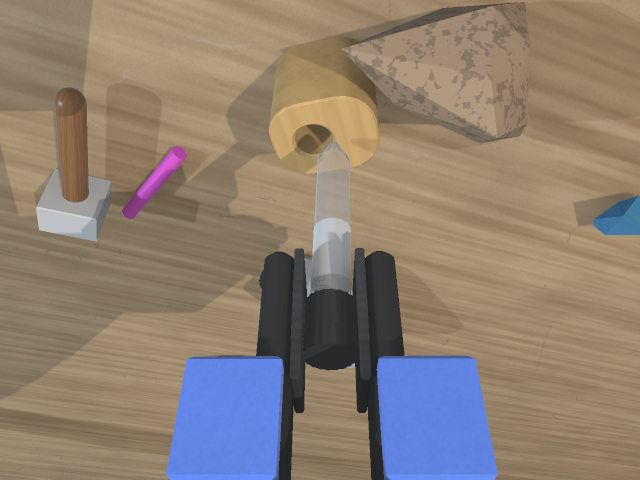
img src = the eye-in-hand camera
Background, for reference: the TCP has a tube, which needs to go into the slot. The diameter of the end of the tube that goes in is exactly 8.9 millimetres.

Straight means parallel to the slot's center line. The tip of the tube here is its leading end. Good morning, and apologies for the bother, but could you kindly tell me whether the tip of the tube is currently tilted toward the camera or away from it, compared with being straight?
Away
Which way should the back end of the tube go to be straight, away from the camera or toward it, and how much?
Away from the camera, 2.2 degrees.
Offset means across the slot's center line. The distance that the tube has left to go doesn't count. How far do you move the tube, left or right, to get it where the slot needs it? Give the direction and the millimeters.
5.8 mm left
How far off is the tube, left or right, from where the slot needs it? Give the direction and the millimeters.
5.8 mm right
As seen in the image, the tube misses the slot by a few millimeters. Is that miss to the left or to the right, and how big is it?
To the right, 5.8 mm
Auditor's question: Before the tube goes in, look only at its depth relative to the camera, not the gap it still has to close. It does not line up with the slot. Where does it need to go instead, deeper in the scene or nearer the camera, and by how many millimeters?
Deeper in the scene, 2.1 mm
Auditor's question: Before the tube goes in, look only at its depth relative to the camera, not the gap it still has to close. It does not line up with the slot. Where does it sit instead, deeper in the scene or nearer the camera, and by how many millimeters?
Nearer the camera, 2.1 mm
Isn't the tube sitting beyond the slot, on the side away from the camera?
No
